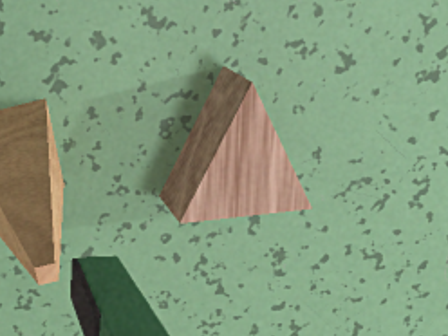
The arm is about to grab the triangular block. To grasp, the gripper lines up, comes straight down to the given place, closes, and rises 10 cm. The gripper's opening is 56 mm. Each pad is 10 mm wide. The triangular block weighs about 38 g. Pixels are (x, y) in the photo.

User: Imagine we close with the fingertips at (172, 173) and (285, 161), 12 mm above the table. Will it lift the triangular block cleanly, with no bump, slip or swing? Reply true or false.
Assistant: true
